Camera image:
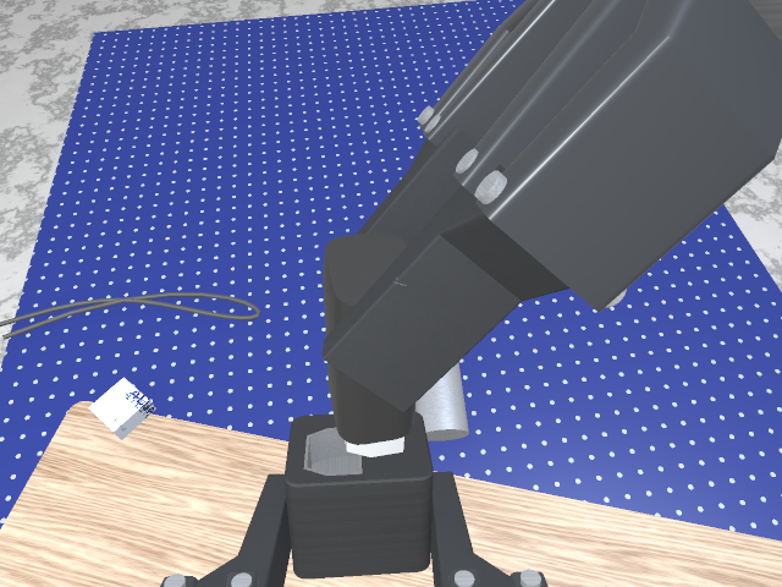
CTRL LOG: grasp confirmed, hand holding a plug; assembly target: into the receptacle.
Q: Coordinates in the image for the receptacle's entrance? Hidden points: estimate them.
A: (333, 450)
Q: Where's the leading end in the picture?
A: (369, 427)
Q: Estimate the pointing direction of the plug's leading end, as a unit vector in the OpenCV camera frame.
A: [-0.03, 0.77, 0.64]
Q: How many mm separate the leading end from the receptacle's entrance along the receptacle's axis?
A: 15.8 mm
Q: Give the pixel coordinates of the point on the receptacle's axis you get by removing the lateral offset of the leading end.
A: (330, 402)
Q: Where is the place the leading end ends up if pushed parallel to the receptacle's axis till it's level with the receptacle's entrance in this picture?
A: (370, 476)
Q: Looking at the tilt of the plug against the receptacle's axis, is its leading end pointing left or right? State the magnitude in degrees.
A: 1° left
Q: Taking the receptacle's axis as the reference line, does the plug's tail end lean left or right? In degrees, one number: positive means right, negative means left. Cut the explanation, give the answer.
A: 1
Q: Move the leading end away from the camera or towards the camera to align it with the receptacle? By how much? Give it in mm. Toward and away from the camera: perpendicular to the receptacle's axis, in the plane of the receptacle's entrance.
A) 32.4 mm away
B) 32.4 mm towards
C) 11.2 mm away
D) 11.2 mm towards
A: C
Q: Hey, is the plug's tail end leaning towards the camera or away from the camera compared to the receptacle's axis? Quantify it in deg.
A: 15° towards
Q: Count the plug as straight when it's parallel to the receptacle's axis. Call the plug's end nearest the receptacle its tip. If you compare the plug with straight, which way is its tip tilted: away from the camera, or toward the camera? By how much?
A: Away from the camera, 15 degrees
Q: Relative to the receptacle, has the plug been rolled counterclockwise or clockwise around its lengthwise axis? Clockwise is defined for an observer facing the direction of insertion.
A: counterclockwise
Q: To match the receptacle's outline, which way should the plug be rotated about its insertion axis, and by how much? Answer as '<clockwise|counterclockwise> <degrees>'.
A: clockwise 9
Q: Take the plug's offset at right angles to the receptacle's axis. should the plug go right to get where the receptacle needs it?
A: no
